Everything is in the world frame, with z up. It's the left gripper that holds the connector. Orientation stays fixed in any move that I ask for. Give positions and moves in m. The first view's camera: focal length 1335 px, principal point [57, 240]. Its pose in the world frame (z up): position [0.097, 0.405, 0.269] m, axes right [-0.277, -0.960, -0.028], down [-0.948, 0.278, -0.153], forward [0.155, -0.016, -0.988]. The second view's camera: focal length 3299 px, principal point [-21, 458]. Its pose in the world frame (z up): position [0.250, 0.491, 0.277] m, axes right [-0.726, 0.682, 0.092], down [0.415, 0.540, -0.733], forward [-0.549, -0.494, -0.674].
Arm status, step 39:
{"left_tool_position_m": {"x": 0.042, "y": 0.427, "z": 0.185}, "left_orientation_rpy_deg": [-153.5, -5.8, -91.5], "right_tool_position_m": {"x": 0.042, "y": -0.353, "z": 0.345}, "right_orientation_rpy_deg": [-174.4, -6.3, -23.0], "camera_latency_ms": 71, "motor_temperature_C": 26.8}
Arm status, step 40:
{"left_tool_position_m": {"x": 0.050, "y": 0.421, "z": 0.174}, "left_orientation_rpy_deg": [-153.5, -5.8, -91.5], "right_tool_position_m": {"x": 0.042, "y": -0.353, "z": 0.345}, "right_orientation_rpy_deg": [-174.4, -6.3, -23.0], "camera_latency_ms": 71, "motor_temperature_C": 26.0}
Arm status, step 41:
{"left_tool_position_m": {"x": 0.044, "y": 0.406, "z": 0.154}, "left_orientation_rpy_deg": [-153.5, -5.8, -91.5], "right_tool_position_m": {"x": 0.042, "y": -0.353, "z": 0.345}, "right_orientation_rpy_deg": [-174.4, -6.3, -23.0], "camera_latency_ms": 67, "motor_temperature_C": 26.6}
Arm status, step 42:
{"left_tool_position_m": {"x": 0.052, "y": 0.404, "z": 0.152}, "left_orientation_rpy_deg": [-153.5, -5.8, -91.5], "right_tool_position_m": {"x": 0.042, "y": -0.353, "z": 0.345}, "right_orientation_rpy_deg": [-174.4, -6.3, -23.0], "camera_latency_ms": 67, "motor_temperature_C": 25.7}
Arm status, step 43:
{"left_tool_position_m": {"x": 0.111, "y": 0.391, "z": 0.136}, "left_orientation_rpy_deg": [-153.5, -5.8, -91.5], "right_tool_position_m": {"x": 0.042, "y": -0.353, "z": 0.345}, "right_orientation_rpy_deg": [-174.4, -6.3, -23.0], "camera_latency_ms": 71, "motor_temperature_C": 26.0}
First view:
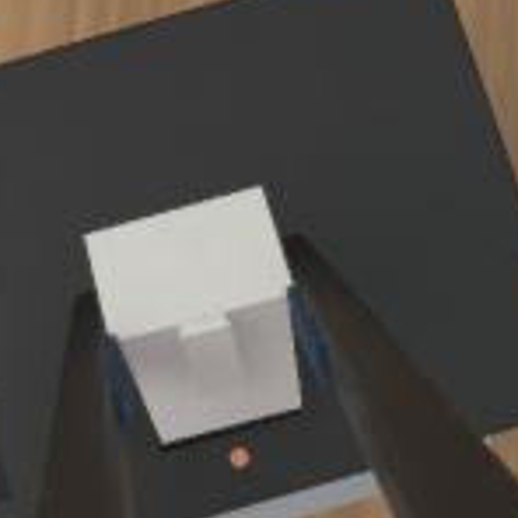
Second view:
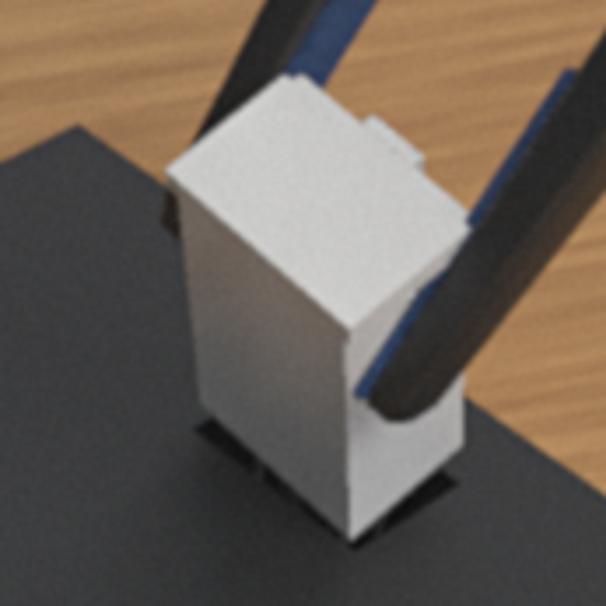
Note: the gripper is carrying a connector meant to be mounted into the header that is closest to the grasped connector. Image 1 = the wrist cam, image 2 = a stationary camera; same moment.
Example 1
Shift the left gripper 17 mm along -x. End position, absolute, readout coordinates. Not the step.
{"x": 0.094, "y": 0.391, "z": 0.136}

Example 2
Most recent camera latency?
71 ms

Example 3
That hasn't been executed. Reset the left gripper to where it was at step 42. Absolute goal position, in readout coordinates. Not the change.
{"x": 0.052, "y": 0.404, "z": 0.152}
